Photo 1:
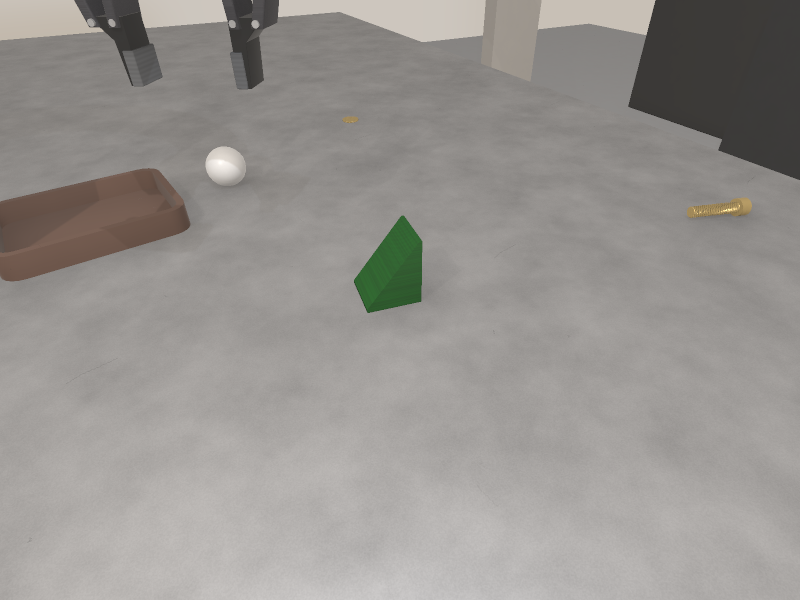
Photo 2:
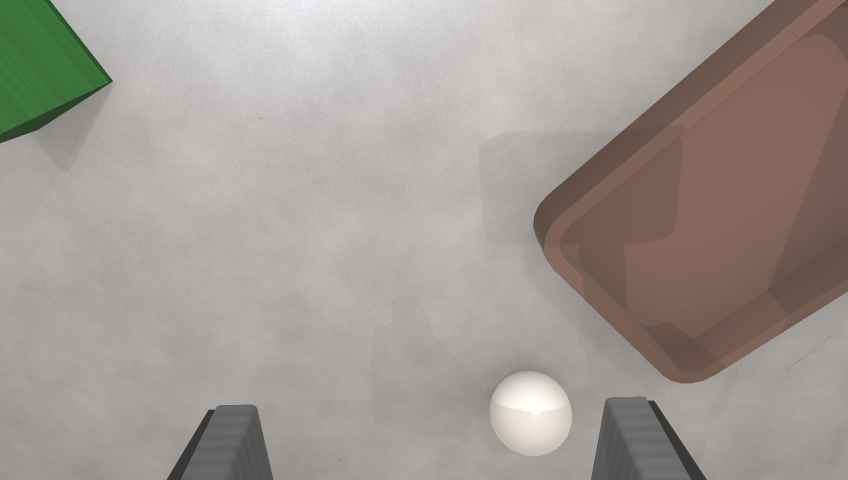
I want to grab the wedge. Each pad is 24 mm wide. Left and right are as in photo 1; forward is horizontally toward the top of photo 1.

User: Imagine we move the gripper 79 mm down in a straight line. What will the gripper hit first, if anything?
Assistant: Nothing
